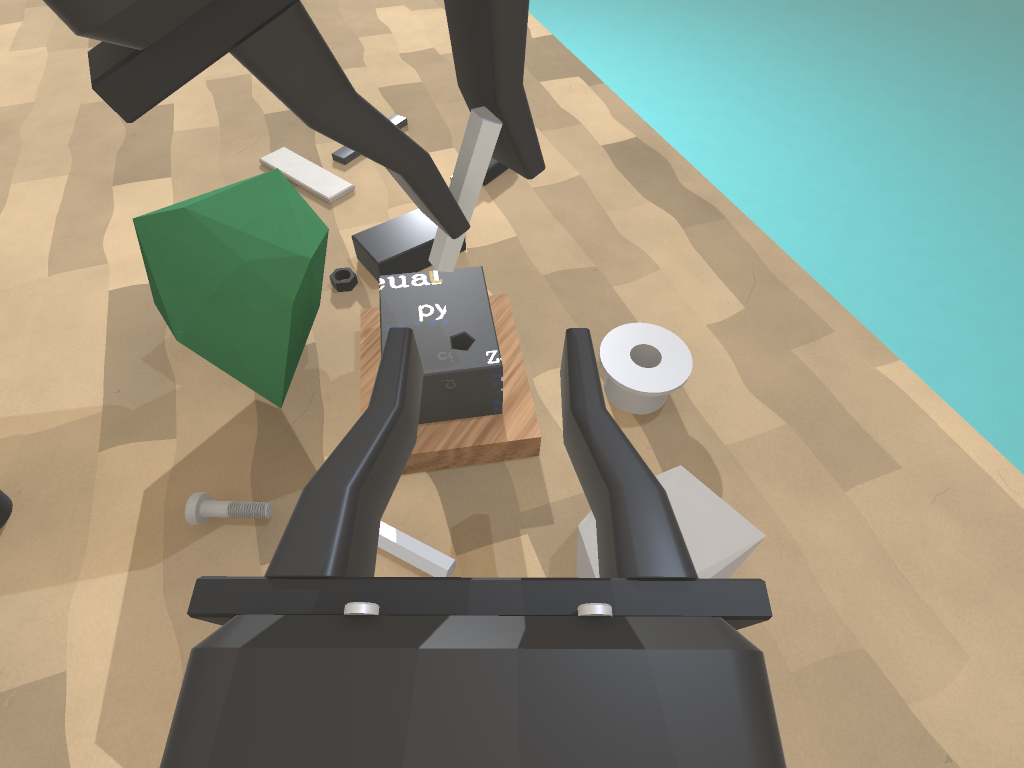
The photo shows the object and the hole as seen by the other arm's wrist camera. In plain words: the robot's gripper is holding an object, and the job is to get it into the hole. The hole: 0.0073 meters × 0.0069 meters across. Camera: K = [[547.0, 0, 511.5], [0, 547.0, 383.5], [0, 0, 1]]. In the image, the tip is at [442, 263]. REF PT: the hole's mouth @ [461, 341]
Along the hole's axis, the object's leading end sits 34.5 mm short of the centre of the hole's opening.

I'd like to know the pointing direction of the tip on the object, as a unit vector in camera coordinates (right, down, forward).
[-0.33, 0.62, 0.71]
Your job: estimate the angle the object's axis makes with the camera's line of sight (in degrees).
53
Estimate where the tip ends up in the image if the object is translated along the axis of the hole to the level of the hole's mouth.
[452, 354]
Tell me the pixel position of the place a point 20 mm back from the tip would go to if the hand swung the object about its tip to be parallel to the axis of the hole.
[434, 192]
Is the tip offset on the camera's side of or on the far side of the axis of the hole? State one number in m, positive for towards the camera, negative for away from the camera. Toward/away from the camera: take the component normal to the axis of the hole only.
0.0050
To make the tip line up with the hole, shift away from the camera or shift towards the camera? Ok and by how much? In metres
0.0050 m away
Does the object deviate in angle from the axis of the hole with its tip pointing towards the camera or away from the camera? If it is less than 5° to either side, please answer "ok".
ok
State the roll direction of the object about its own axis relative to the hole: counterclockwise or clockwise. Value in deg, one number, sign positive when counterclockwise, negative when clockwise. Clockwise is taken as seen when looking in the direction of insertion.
26
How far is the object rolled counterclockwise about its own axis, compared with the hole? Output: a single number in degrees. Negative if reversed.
26
